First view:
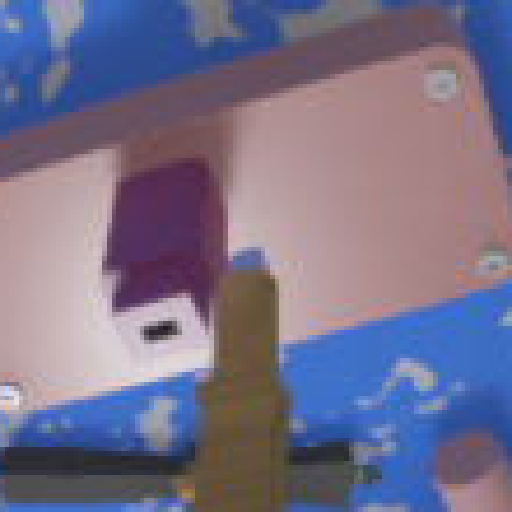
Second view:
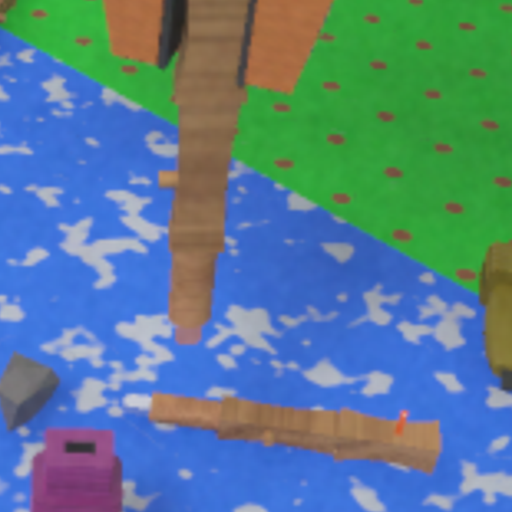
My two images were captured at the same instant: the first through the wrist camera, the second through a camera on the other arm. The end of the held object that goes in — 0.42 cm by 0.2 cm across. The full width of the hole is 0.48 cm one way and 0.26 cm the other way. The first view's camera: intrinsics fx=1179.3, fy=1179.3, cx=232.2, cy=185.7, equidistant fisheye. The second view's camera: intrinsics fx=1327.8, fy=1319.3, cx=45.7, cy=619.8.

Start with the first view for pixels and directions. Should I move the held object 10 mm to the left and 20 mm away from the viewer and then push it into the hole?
Not yet. Tilt the held object's back end 6° toward the viewer, pivoting on its tip. Then make that move, and guide it straight in.

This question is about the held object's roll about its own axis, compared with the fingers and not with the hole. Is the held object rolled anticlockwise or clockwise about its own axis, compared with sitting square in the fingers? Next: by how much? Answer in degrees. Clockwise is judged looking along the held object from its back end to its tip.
Can't tell exactly from this view: probably between 3° clockwise and 39° anticlockwise. I'd look again from closer, or from another side.
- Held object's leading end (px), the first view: (248, 253)
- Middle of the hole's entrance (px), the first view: (160, 331)
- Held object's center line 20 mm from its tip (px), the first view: (244, 384)
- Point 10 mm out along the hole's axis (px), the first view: (156, 382)
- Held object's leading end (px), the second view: (186, 342)
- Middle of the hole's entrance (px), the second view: (79, 447)
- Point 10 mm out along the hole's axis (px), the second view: (83, 400)
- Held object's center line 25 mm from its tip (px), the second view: (198, 217)
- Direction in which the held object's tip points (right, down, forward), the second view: [0.02, 0.57, 0.82]
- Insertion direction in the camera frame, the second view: [-0.04, 0.64, 0.77]
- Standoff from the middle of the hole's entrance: 10 mm
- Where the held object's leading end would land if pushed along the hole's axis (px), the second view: (179, 390)
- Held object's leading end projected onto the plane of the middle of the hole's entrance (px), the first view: (247, 203)

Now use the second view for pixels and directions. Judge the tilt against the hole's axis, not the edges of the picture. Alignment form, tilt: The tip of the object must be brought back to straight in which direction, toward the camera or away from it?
The tip must be brought back 5° toward the camera.

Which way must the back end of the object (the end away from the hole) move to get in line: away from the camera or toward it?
Away from the camera
